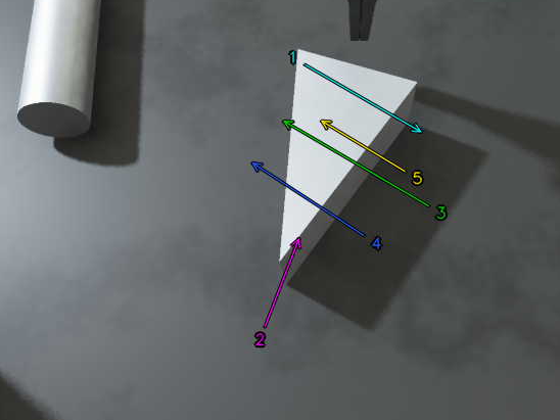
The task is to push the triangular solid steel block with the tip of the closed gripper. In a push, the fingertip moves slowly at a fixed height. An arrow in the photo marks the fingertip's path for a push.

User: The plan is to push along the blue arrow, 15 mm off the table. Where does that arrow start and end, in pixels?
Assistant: From [364, 235] to [252, 163]

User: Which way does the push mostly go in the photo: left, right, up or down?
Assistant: left

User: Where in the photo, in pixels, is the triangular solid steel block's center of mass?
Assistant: [333, 143]

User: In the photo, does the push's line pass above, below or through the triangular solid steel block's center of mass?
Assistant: Below it

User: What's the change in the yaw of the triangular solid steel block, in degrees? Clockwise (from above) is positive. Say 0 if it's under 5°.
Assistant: 50
